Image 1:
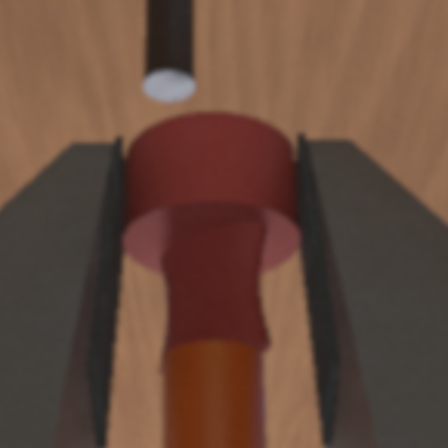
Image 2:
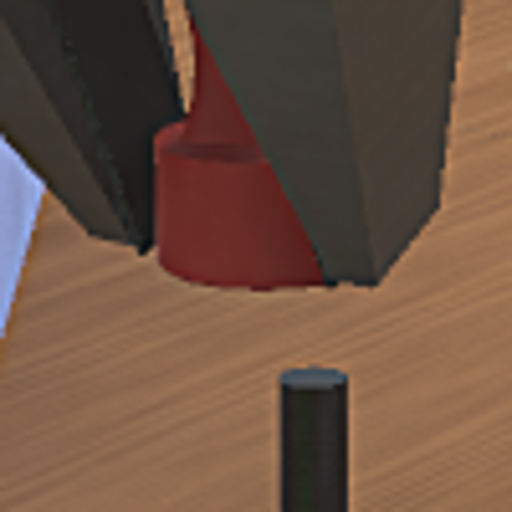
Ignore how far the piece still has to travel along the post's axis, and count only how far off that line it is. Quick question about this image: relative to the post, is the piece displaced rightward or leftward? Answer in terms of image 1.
It's displaced rightward.

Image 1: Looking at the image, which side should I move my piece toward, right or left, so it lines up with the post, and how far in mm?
Left, 4.2 mm
